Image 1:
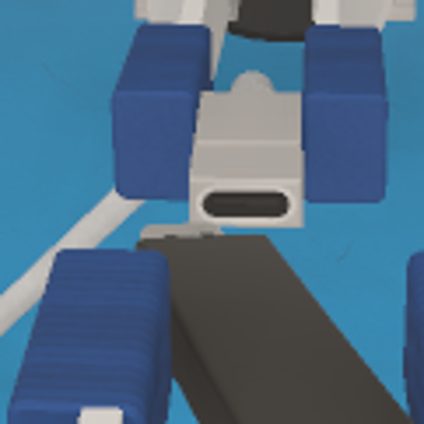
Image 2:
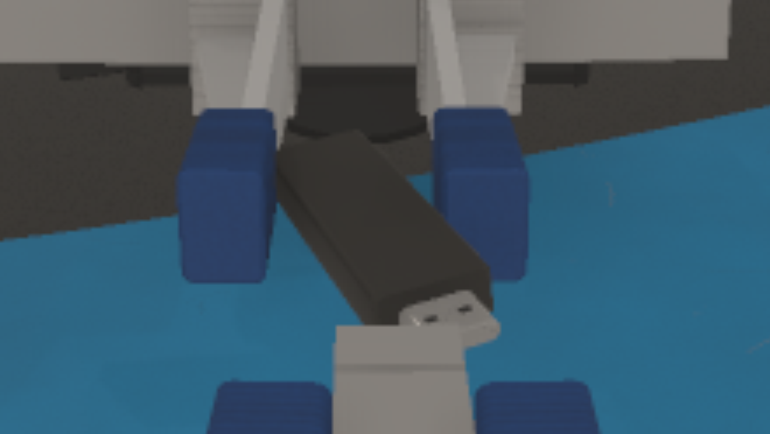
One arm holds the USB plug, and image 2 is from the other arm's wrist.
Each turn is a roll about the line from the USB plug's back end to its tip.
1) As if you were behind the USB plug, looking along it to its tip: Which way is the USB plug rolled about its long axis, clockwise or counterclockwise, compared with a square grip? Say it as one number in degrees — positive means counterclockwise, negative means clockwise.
-6
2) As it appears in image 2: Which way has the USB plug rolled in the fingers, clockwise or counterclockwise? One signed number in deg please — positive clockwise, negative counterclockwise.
-6
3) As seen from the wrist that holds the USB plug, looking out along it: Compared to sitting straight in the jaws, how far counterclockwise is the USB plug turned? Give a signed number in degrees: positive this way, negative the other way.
-6
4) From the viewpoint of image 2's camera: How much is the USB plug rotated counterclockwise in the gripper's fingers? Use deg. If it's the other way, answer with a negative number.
6
